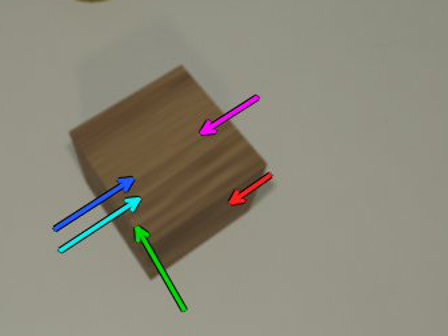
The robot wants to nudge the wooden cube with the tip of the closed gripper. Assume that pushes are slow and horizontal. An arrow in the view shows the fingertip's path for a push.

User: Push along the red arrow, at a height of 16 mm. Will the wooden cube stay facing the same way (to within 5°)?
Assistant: No
